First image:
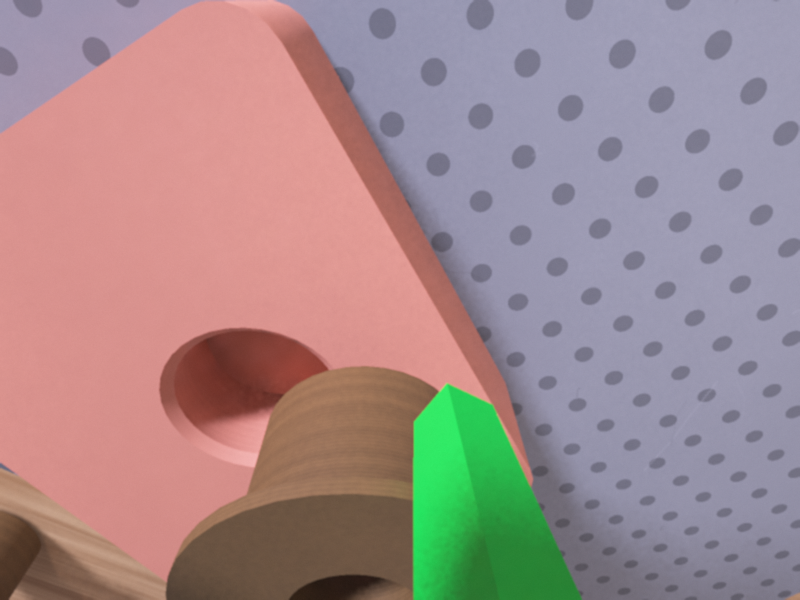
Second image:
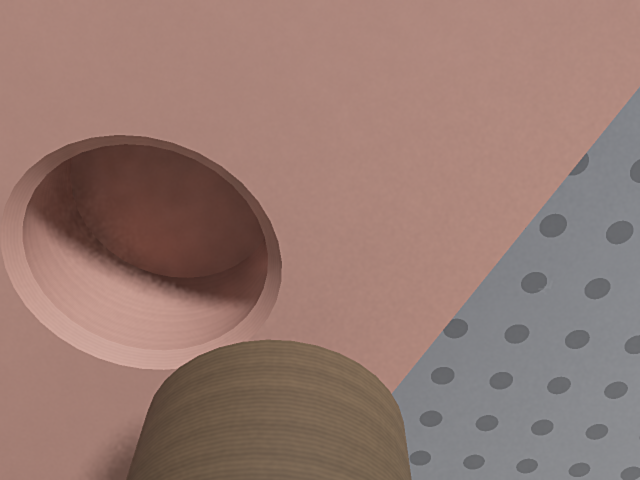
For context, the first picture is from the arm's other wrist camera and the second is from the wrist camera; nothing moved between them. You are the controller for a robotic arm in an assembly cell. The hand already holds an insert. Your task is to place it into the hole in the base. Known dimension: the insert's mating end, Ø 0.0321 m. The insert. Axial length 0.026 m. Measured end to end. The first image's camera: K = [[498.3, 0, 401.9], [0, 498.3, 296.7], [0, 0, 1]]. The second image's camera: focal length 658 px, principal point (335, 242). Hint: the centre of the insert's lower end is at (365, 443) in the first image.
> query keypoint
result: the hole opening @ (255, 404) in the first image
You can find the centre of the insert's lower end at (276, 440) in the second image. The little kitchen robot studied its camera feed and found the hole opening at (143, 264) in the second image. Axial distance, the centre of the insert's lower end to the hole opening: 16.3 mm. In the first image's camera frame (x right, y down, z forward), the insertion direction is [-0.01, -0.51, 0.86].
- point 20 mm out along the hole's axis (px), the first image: (226, 490)
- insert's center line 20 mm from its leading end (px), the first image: (358, 561)
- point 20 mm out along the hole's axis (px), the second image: (99, 366)
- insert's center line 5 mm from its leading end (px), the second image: (273, 473)
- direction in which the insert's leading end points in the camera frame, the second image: [-0.01, -0.51, 0.86]
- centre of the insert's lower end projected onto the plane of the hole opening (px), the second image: (283, 353)
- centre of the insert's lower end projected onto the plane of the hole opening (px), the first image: (370, 377)

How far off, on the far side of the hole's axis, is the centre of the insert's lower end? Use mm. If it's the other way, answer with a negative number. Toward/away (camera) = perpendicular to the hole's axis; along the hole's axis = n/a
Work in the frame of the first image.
-11.9

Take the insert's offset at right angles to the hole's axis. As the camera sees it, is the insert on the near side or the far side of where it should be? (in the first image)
the near side

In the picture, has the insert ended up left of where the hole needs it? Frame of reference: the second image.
No
